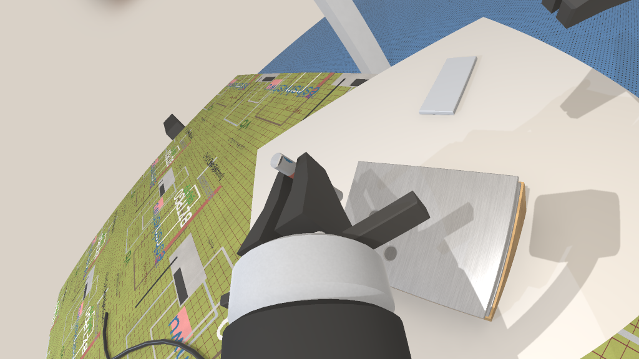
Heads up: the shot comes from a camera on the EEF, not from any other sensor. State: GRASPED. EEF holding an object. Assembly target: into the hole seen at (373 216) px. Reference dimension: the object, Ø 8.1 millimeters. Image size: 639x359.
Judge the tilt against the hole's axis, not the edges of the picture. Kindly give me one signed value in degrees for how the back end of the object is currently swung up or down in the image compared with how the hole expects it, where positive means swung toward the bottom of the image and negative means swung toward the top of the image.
-5.3°

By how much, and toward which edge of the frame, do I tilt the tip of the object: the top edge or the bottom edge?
5.3° toward the top edge

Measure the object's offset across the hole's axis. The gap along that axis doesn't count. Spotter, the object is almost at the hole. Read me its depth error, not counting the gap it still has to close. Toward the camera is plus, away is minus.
-16.7 mm

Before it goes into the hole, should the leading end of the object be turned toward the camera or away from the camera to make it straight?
toward

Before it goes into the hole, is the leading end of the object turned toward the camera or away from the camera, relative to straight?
away

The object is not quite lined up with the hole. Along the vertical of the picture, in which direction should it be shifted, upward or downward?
Downward

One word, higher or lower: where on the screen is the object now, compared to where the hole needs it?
higher

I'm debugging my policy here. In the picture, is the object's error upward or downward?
Upward
